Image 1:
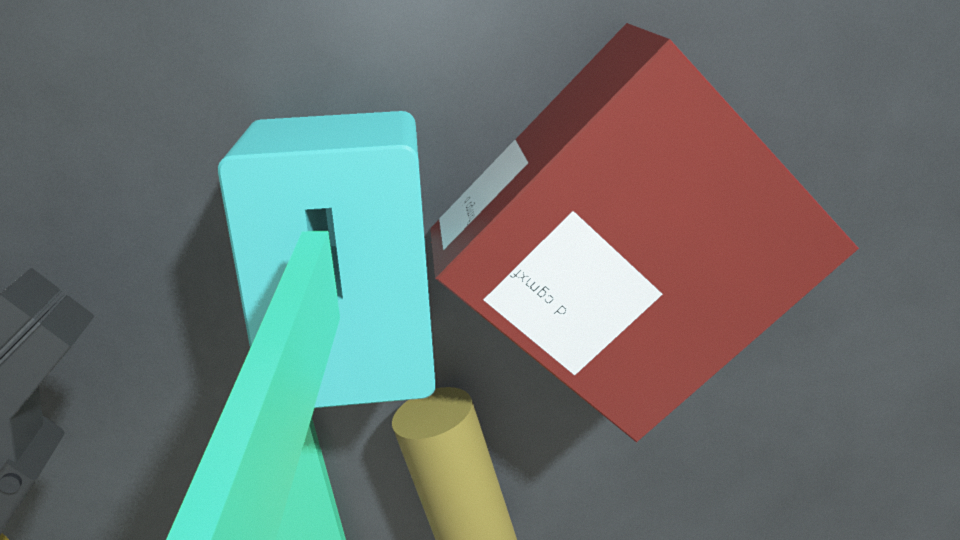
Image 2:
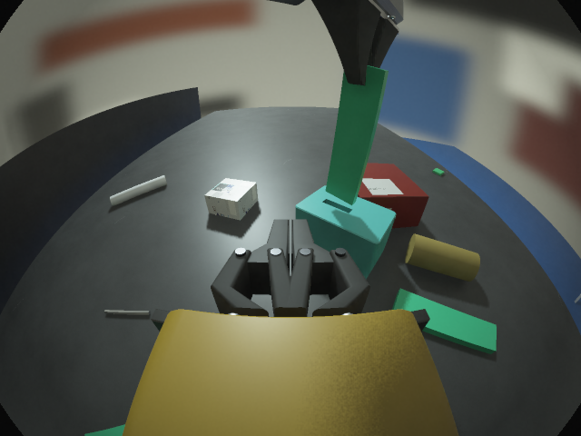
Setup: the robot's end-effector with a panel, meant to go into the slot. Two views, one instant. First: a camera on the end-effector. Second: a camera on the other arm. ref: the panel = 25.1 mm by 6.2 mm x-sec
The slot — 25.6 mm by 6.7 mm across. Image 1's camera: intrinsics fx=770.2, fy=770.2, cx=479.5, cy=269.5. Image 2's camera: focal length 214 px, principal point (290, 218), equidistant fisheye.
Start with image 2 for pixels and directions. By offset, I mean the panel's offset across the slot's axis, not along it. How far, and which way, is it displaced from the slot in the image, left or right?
1.5 mm right
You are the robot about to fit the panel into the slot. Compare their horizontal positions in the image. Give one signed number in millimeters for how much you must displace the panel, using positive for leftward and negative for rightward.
+1.5 mm
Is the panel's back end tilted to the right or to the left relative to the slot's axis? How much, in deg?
4° right
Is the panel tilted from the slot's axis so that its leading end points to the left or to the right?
Left
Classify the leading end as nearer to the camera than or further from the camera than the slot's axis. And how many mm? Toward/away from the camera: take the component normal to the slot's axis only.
0.6 mm nearer
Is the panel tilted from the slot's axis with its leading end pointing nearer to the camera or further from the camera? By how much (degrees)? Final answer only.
9° further
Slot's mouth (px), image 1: (324, 255)
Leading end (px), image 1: (321, 275)
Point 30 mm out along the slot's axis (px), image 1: (311, 306)
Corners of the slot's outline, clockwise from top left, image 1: (304, 209), (331, 207), (343, 299), (317, 301)
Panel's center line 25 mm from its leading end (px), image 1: (300, 335)
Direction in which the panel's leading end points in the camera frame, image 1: [0.01, -0.52, 0.86]
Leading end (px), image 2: (340, 196)
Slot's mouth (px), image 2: (337, 205)
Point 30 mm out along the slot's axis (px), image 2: (341, 172)
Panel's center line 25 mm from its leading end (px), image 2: (346, 170)
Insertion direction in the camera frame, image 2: [0.00, 0.80, 0.60]
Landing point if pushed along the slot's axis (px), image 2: (338, 206)
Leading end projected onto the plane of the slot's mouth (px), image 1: (325, 261)
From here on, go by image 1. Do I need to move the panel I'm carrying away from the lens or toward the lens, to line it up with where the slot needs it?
I need to move it toward the lens.
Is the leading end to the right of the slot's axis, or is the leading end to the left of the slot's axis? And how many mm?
0.6 mm right
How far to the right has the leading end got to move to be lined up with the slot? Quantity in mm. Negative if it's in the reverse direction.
-0.6
